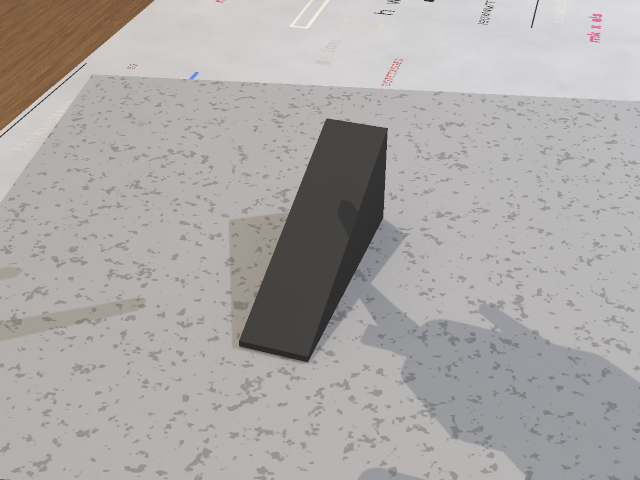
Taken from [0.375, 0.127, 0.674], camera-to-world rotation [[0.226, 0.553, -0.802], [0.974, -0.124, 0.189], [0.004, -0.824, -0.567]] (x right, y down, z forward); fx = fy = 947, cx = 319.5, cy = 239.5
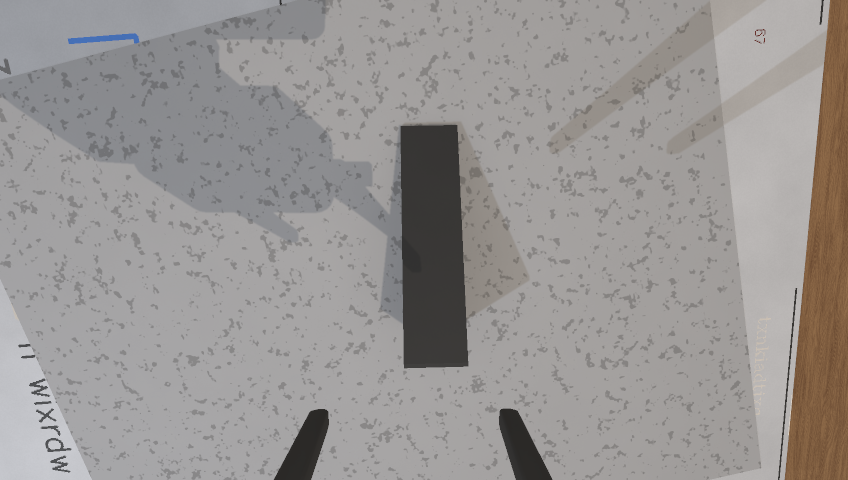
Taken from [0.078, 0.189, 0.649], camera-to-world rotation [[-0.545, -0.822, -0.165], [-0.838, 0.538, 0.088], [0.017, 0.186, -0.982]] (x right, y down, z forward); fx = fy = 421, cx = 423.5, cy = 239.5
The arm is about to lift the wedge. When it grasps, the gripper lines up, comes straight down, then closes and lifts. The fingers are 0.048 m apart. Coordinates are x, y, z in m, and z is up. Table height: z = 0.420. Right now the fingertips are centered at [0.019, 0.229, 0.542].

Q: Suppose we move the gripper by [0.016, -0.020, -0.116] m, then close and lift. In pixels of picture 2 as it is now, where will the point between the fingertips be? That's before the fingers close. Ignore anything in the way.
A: [430, 247]

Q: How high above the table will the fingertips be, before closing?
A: 0.006 m

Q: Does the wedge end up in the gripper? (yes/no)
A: yes

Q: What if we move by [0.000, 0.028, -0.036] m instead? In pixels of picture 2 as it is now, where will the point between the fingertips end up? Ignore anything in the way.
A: [351, 397]

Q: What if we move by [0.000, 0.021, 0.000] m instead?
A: [354, 454]

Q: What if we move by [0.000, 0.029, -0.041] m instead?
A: [351, 391]
